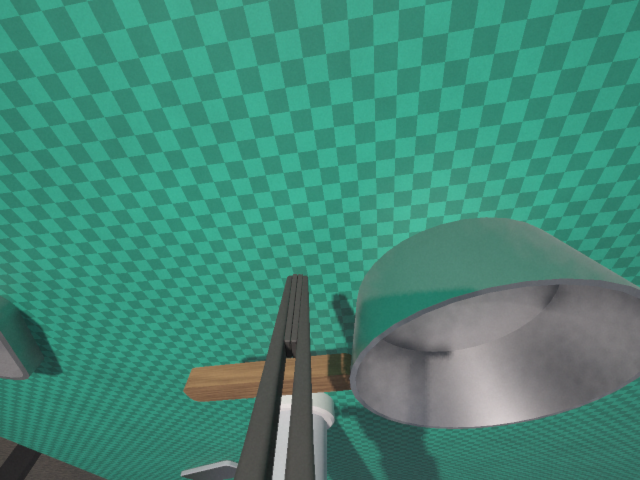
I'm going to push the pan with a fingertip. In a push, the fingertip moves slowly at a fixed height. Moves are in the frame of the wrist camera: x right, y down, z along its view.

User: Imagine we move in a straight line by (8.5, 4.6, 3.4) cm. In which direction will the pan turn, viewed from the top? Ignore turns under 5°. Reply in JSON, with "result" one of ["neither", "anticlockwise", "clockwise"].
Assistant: {"result": "neither"}

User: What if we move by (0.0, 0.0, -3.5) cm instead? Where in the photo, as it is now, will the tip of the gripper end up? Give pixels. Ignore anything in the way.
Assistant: (290, 299)

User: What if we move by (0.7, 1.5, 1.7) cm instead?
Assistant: (313, 306)
